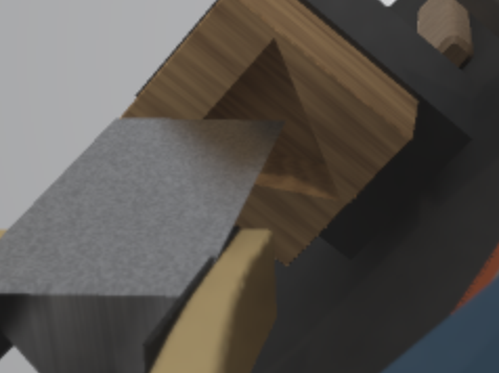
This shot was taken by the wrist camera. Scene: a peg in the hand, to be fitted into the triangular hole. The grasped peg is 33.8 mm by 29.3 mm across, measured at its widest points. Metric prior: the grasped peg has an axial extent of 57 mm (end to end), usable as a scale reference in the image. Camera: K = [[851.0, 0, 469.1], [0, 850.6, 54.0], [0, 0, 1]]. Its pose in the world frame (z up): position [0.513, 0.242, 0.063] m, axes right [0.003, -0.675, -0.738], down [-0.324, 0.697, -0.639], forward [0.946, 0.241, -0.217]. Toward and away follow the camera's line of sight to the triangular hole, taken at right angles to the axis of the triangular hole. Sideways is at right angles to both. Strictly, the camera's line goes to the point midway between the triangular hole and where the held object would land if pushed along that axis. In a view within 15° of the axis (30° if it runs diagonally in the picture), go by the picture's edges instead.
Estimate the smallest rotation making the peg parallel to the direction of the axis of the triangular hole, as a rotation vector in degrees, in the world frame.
[0, 1, 1]

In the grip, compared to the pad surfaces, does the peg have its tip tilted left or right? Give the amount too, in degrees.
0 deg

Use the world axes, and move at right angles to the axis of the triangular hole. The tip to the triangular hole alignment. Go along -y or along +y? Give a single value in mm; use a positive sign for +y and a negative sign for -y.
-7

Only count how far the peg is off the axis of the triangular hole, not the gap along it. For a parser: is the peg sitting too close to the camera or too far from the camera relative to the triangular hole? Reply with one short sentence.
It is too far from the camera.

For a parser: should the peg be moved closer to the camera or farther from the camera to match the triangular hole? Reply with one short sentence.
It should be moved closer to the camera.

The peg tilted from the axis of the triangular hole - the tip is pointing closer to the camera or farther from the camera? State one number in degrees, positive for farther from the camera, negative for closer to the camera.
-1

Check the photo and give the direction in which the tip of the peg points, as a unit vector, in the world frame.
[1.00, -0.01, 0.01]

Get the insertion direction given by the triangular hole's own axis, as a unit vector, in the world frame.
[1.00, 0.00, 0.00]

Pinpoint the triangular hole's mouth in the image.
(259, 136)

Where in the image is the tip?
(206, 161)

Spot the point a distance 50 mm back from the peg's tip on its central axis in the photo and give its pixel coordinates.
(107, 314)

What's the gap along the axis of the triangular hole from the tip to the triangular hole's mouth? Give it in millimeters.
10 mm

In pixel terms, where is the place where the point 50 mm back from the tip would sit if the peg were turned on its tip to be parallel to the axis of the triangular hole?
(107, 310)

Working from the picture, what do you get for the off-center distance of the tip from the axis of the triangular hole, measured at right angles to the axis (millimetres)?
9 mm
